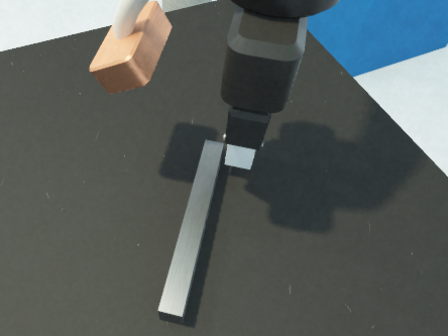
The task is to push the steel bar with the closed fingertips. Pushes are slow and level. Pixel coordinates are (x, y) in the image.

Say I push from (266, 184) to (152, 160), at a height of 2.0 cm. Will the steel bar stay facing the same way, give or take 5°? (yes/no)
no

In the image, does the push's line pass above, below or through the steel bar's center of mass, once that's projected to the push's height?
Above it

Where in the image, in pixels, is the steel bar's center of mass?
(194, 223)

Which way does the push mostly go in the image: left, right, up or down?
left
